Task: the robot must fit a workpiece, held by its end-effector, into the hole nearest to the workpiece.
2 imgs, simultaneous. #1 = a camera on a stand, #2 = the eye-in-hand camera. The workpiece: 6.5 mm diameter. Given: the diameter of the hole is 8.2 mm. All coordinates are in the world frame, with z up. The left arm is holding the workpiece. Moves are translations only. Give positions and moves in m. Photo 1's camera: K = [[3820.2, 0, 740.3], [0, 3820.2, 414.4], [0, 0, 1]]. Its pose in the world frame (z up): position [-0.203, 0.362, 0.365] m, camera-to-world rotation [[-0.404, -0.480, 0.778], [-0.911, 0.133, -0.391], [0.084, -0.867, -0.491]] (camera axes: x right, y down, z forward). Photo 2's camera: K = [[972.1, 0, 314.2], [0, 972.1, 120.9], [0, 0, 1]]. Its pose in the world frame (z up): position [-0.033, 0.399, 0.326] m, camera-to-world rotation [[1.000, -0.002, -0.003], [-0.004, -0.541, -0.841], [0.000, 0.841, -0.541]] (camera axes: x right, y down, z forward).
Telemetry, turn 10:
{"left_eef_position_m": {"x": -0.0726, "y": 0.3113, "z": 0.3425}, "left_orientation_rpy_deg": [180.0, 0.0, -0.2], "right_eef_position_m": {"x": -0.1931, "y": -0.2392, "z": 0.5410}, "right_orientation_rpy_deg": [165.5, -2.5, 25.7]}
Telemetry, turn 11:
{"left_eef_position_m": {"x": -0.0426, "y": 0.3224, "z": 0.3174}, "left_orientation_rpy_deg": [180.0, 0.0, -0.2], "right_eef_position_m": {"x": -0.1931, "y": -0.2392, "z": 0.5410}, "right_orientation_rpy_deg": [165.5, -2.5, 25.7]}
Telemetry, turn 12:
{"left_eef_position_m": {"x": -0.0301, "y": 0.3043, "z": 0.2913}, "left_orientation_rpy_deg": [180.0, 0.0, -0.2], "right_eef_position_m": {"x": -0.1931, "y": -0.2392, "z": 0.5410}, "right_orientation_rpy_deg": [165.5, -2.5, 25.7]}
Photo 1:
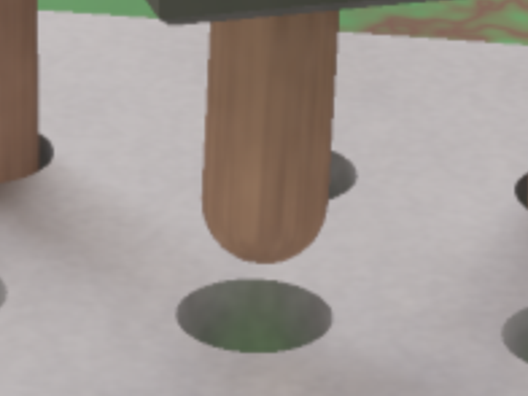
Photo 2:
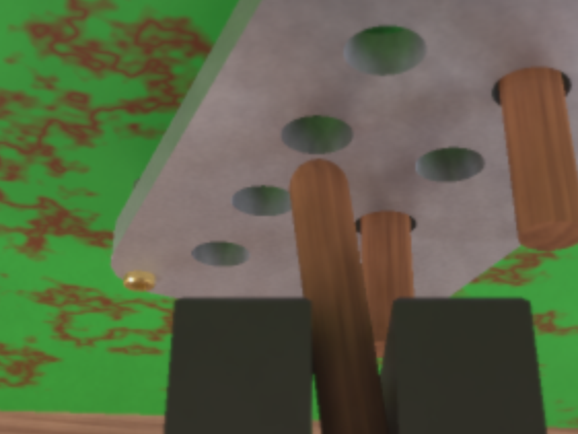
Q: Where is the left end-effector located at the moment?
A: {"x": -0.0301, "y": 0.3043, "z": 0.2913}
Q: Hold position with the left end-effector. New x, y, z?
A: {"x": -0.0301, "y": 0.3043, "z": 0.2913}
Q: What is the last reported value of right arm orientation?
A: [165.5, -2.5, 25.7]
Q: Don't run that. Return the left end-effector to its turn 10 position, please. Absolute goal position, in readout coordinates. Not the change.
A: {"x": -0.0726, "y": 0.3113, "z": 0.3425}
